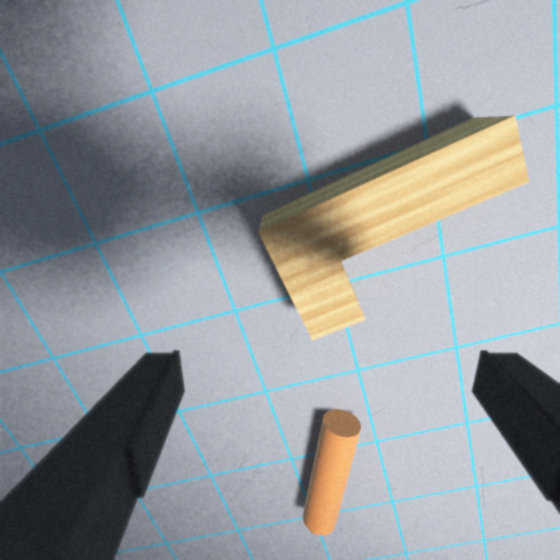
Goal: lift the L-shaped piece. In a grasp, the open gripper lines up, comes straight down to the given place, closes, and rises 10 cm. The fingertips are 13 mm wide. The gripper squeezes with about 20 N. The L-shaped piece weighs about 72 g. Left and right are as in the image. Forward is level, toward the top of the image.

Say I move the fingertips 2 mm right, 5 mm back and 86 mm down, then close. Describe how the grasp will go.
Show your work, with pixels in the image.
Open fingertips: [234, 271] and [393, 270]
Their height above the table: 18 mm
Way in: clear.
The fingers overlap it by 15 mm from their tips.
Width at the pads: 34 mm
Once gripped, the pads press on it about 10° from head-on.
Weight: about 72 g
Center of mass: [366, 221], 33 mm horizontally from the middle of where it's gripped
The pads can hold that.
Answer: It's held firmly, and lifts cleanly.
